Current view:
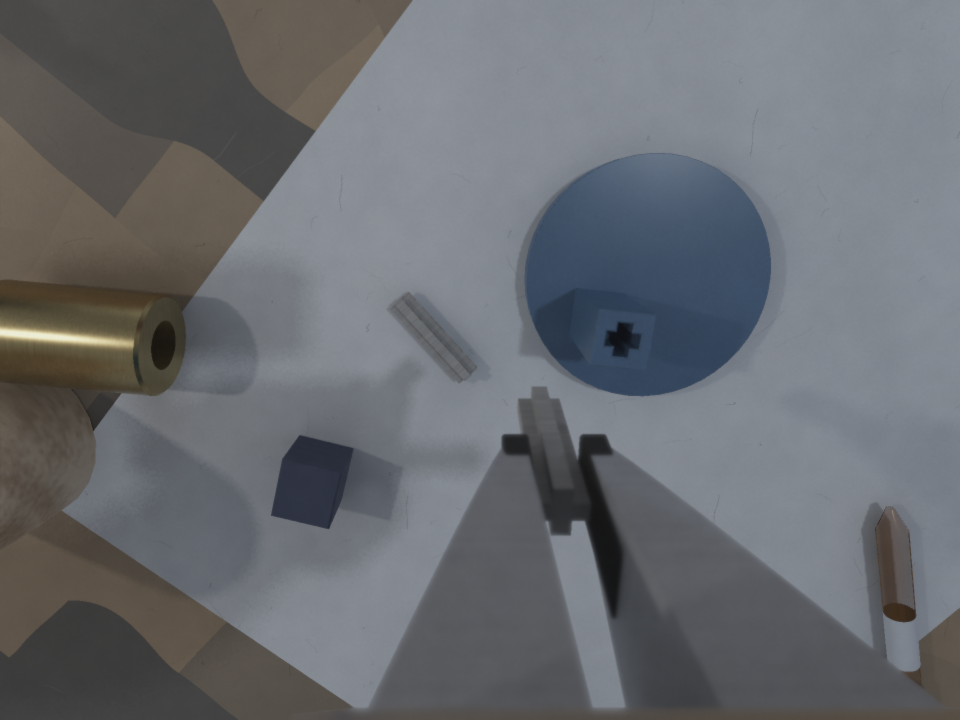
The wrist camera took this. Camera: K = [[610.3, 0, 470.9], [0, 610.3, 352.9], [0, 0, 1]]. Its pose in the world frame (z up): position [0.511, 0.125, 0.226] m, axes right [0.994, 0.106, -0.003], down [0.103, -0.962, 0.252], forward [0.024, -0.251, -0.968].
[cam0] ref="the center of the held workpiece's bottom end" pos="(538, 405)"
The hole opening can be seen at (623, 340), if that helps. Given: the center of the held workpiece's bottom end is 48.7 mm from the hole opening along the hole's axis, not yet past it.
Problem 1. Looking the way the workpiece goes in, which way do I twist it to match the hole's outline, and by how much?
Clockwise, 6°

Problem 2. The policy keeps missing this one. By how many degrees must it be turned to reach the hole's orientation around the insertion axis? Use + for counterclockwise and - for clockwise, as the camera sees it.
-6°

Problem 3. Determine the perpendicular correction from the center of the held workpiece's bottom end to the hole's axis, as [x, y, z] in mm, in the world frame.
[29.5, 6.1, 0.0]
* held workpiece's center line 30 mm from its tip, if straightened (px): (556, 463)

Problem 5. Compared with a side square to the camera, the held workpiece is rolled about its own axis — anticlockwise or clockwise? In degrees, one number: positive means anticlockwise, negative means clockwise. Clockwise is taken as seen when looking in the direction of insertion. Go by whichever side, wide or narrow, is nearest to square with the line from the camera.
-14
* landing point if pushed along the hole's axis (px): (521, 350)

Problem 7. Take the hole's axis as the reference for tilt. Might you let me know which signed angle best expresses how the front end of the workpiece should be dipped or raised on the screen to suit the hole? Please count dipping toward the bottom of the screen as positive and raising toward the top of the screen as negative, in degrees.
+7°

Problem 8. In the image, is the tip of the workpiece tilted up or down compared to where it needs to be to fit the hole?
up

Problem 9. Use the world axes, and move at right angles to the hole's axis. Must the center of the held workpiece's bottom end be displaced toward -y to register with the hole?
no

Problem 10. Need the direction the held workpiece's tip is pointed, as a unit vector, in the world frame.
[-0.02, 0.13, -0.99]
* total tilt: 7°
